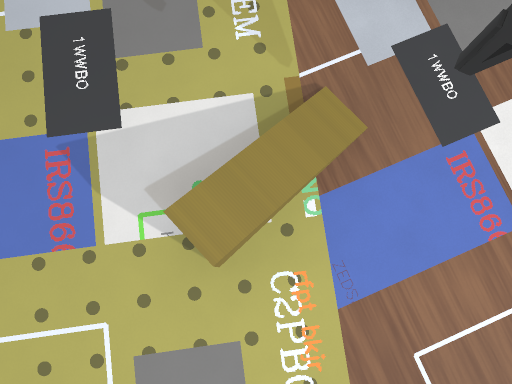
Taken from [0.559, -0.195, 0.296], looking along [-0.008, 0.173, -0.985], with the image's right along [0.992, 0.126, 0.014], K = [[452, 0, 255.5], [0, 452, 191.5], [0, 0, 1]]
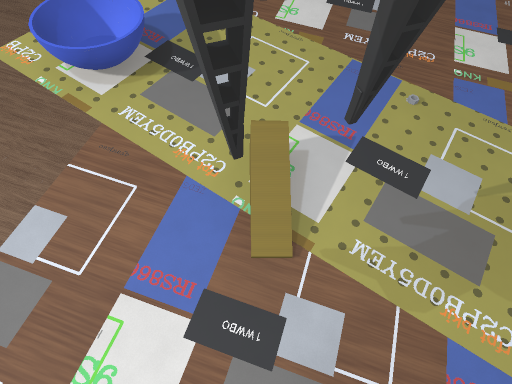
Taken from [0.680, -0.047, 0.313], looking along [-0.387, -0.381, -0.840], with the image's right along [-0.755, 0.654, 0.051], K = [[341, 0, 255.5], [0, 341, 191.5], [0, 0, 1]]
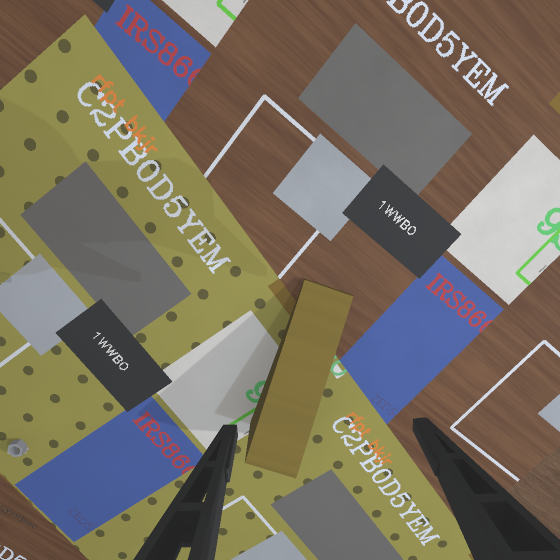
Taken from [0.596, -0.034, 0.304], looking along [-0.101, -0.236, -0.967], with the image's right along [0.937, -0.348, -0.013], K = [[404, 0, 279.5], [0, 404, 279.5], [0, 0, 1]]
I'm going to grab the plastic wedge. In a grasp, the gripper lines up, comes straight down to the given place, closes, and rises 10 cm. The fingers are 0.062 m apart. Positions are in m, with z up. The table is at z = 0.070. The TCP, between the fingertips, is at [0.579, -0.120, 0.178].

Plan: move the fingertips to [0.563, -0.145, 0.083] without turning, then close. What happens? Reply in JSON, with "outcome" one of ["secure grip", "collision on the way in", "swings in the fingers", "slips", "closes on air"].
{"outcome": "secure grip"}

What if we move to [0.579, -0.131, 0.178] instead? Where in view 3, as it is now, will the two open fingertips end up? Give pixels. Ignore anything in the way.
[248, 454] and [420, 448]

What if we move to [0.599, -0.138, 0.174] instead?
[304, 445] and [472, 439]

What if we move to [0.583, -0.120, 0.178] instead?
[247, 426] and [423, 420]

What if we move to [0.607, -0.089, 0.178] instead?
[279, 329] and [468, 321]

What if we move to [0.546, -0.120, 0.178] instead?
[153, 456] and [323, 451]

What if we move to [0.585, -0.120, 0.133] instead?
[260, 366] and [395, 361]

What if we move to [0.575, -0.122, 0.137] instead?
[240, 379] and [376, 374]

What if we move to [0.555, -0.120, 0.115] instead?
[208, 368] and [329, 363]
